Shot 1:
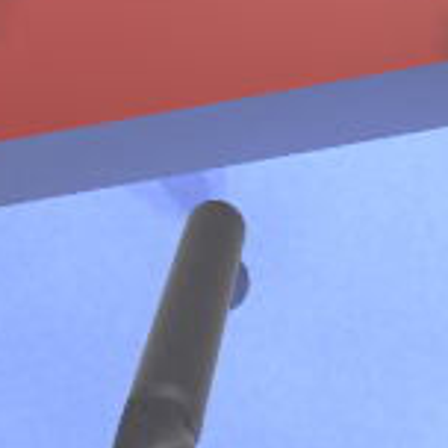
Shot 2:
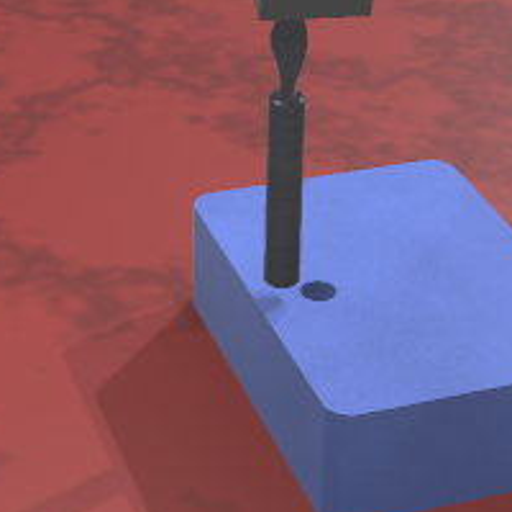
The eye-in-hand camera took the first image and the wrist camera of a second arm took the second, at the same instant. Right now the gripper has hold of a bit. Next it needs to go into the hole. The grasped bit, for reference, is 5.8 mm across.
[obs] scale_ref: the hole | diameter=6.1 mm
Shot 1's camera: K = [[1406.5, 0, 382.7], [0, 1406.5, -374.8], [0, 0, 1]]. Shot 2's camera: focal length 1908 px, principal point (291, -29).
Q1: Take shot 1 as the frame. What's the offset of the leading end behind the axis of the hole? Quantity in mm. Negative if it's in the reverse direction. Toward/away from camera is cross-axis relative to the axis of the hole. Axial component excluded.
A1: -6
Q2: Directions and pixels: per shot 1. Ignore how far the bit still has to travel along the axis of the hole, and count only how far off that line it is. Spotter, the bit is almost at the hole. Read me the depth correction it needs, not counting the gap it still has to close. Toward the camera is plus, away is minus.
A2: -6 mm
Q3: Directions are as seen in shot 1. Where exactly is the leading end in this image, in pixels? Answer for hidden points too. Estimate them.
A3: (215, 228)
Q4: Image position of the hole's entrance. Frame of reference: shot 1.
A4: (217, 281)
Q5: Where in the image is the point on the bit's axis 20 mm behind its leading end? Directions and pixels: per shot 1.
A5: (186, 334)
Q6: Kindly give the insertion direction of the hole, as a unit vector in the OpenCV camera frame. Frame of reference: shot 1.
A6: [0.00, 0.00, 1.00]
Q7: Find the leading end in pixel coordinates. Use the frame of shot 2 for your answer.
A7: (281, 281)
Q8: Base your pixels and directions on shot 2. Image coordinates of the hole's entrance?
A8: (318, 290)
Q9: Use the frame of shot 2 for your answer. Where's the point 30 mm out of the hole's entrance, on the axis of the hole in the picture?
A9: (324, 124)
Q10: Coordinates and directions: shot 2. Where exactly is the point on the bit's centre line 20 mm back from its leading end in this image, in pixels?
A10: (284, 170)
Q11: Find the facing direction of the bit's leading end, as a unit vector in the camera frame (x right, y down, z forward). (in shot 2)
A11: [-0.03, 0.93, 0.37]
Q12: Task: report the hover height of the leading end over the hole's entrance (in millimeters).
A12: 2
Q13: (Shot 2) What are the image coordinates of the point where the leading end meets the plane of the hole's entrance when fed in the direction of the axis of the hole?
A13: (281, 293)
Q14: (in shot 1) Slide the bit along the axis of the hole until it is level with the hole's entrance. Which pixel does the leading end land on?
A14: (218, 218)
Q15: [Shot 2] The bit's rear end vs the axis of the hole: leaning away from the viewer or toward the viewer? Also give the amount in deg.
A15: 0 deg
